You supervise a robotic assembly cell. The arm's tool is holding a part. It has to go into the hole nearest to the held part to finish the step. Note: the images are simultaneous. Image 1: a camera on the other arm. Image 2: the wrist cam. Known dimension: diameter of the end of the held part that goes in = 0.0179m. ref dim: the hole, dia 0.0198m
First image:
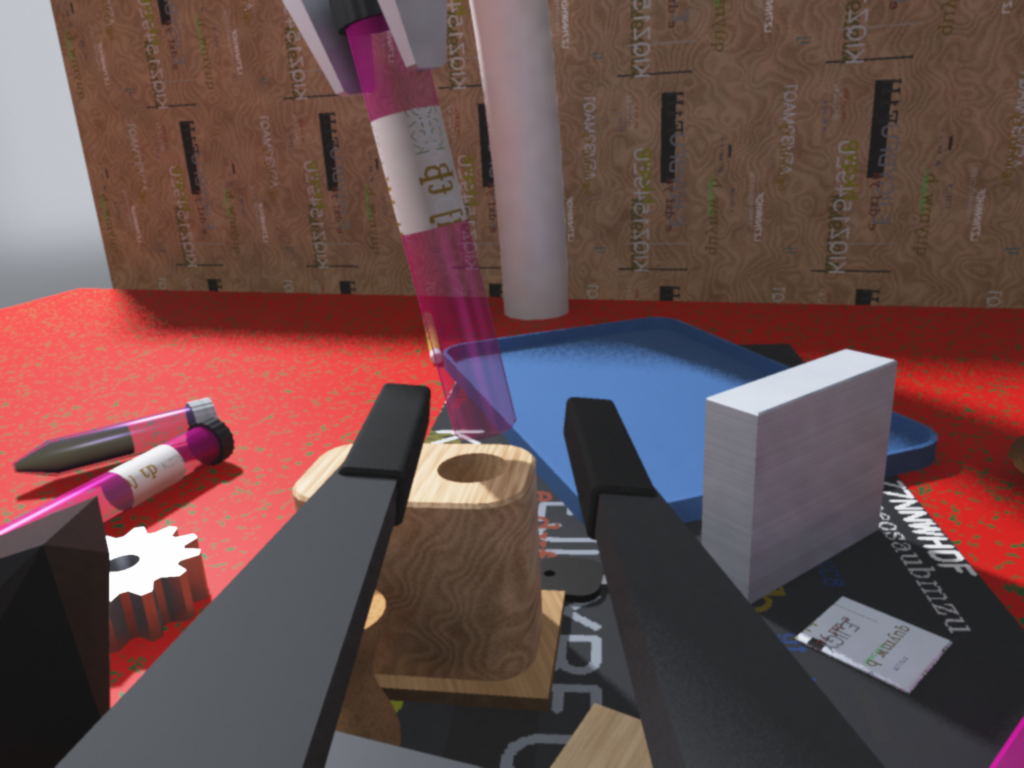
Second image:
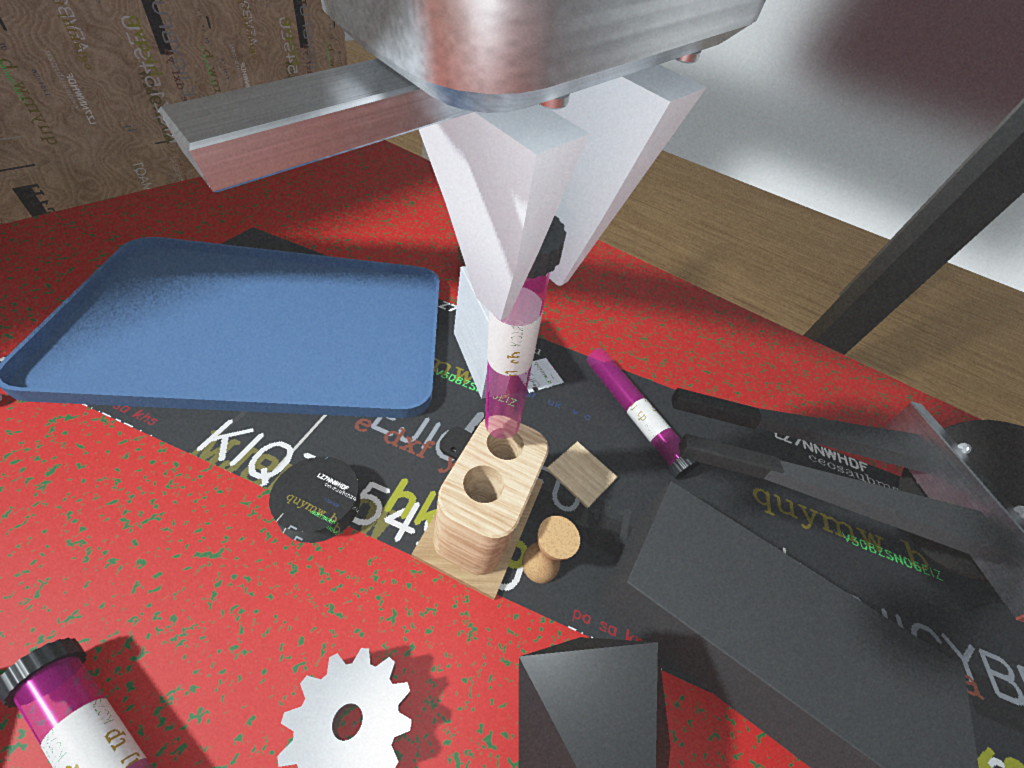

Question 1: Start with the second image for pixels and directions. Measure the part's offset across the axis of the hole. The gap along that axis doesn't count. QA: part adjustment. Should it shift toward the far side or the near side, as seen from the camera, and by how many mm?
Near side, 4.5 mm
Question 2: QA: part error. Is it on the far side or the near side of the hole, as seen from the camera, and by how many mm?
Far side, 4.5 mm
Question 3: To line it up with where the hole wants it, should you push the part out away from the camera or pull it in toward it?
Pull in
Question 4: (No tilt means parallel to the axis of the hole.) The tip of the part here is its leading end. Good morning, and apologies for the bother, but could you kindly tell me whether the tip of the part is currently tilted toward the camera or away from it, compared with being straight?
Away
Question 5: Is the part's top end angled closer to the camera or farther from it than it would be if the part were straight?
It's angled closer to the camera.
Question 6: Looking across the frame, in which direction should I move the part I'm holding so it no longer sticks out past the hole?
To the right.
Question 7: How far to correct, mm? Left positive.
-4.4 mm
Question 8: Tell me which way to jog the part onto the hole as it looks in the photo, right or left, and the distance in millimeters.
Right, 4.4 millimeters
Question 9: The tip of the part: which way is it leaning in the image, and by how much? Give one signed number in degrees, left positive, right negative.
-4.0°
